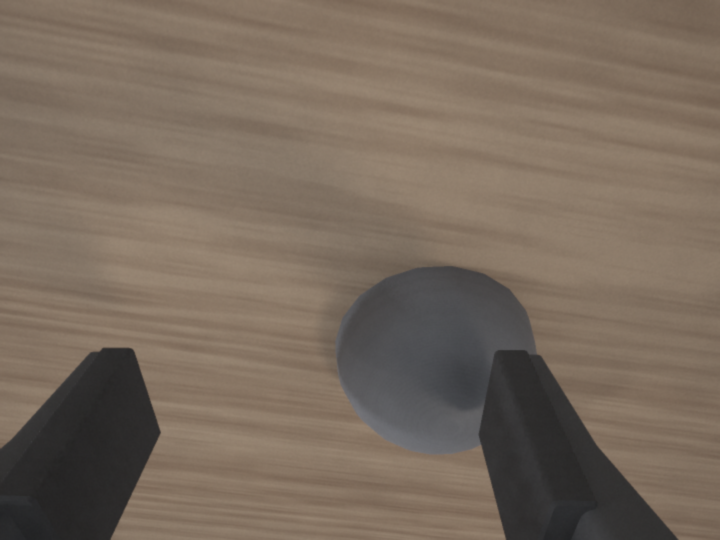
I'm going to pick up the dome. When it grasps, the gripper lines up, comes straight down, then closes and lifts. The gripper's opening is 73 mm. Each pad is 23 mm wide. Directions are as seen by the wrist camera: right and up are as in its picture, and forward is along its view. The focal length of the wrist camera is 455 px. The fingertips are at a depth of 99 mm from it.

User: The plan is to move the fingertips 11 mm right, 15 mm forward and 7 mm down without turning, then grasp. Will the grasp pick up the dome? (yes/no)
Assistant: no
